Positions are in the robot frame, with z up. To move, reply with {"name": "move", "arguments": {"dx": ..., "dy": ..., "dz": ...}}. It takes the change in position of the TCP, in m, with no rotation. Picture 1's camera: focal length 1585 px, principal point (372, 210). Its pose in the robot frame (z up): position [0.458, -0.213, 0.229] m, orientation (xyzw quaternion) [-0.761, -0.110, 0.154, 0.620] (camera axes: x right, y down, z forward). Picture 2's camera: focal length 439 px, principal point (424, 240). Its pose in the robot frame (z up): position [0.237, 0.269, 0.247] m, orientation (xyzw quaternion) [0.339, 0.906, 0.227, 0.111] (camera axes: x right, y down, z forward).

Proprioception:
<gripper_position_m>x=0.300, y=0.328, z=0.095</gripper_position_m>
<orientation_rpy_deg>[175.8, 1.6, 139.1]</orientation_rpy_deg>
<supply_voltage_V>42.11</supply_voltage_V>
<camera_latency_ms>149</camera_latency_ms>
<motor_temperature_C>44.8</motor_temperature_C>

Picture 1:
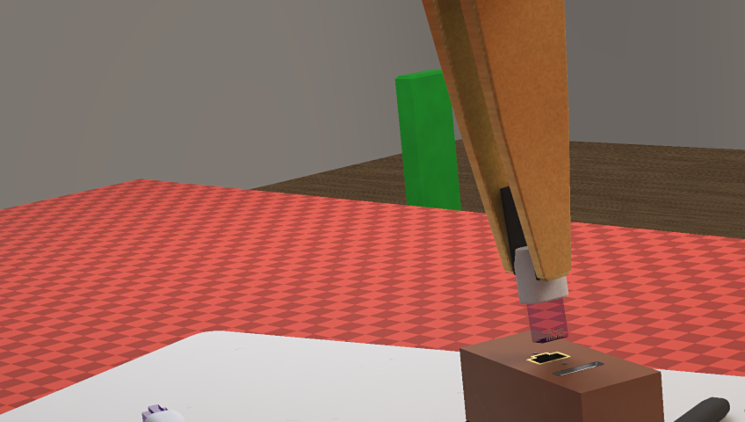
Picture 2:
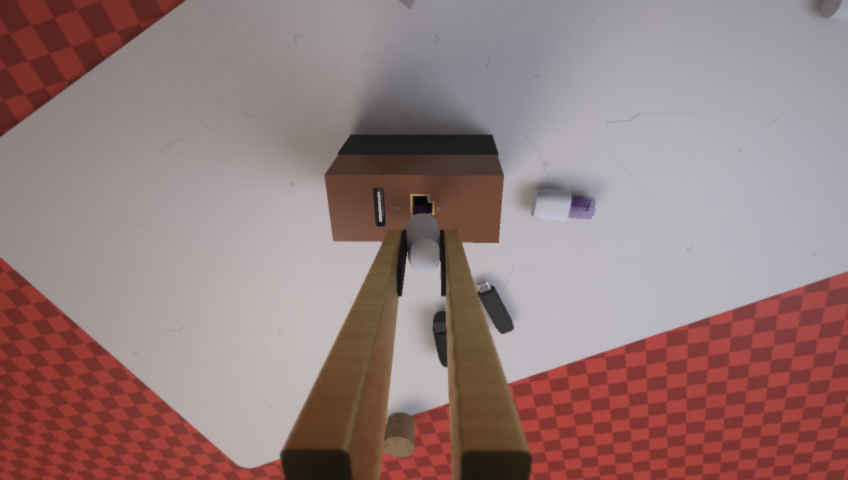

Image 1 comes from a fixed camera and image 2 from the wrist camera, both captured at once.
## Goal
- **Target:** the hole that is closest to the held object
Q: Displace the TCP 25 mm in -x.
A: {"name": "move", "arguments": {"dx": -0.025, "dy": 0.000, "dz": 0.000}}
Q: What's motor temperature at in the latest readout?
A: 44.8 C
